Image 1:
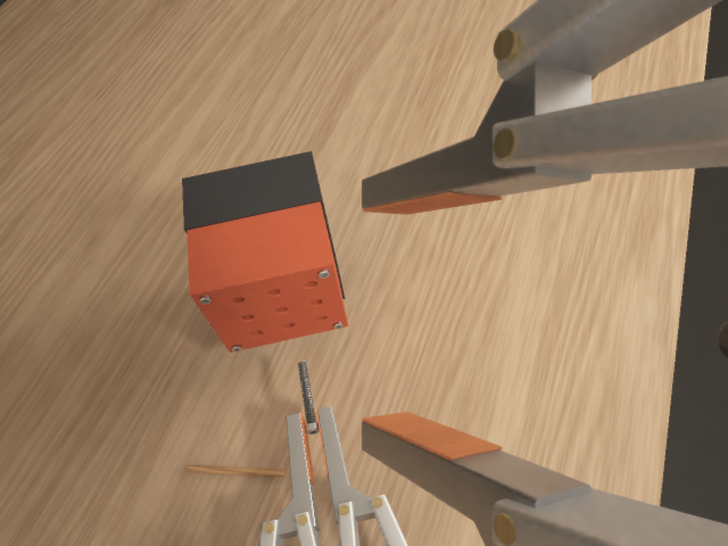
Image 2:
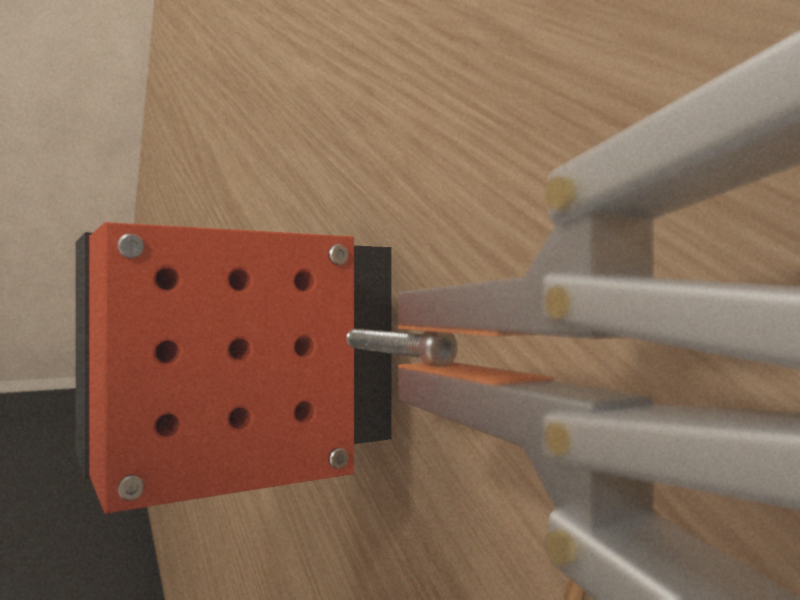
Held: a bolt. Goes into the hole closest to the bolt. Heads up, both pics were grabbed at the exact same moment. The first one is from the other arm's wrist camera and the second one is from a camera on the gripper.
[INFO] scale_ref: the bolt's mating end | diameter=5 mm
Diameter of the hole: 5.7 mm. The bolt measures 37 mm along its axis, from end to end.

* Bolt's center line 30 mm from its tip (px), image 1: (310, 417)
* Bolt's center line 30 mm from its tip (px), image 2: (423, 346)
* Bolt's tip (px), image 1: (302, 362)

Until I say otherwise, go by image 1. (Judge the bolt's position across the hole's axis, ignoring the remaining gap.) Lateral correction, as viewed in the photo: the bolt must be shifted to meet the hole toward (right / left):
Left
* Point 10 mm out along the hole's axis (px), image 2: (320, 349)
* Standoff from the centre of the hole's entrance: 20 mm
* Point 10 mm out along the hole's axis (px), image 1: (291, 343)
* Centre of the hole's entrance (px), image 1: (289, 326)
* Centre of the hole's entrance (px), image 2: (305, 346)

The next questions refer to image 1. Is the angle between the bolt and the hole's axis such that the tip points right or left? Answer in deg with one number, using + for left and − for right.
0
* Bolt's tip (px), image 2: (354, 338)
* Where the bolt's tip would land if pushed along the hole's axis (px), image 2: (321, 334)

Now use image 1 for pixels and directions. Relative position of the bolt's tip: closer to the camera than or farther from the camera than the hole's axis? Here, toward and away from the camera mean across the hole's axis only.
Farther

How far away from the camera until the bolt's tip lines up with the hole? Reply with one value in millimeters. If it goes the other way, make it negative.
-4
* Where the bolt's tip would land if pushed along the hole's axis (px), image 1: (296, 329)
